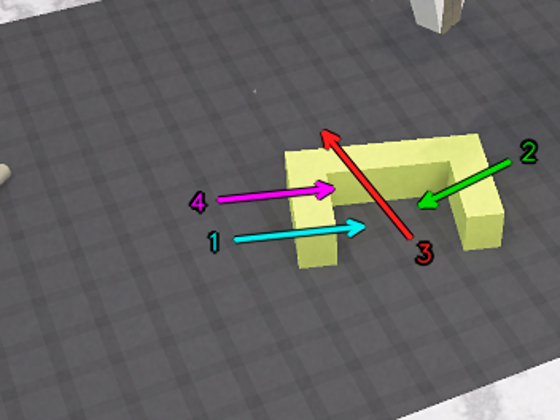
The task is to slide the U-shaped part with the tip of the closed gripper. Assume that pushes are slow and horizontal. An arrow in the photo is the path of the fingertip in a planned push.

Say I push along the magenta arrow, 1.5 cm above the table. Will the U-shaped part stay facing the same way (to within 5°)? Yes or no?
Yes
